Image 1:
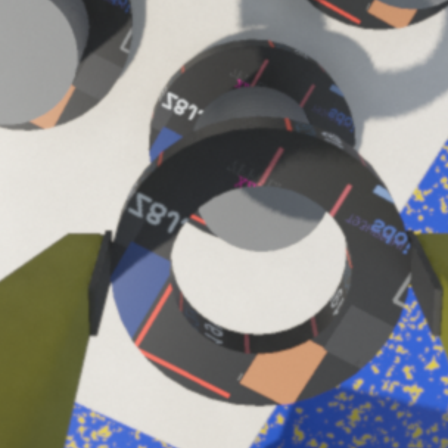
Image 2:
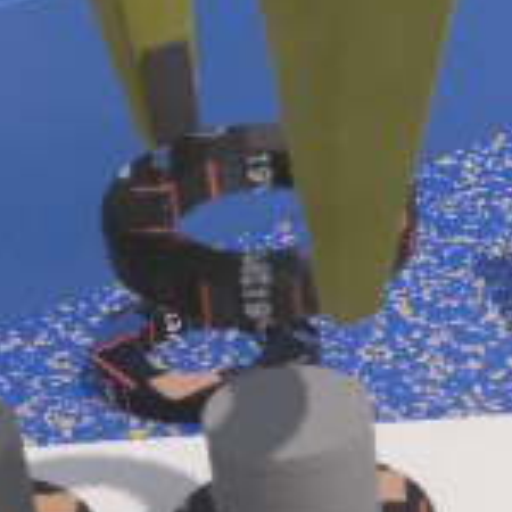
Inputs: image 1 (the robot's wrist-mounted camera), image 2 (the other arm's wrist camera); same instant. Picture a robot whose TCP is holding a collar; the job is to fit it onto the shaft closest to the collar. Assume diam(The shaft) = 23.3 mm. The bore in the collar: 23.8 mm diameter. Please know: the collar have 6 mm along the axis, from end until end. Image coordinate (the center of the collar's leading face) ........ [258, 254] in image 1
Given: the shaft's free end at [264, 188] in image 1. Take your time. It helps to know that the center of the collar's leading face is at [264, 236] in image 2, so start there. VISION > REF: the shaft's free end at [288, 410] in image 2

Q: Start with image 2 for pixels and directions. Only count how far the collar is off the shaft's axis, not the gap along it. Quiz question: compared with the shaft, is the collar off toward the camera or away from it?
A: Toward it

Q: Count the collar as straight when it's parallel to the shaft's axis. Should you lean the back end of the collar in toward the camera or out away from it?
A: away

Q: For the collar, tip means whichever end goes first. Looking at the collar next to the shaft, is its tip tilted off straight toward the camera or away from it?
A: Its tip is tilted off away from the camera.

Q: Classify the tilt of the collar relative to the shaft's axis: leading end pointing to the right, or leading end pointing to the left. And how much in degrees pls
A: 0°
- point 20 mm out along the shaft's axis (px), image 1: [278, 239]
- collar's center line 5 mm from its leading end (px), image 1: [260, 270]
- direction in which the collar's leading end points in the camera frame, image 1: [0.00, -0.22, 0.97]
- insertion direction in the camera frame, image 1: [-0.06, -0.25, 0.97]
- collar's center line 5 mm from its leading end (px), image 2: [260, 203]
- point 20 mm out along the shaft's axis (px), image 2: [274, 285]
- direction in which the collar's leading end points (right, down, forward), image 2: [-0.03, 0.77, 0.64]
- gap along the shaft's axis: 30 mm
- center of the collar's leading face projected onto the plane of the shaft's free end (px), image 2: [286, 429]
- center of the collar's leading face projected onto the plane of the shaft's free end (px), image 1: [241, 175]
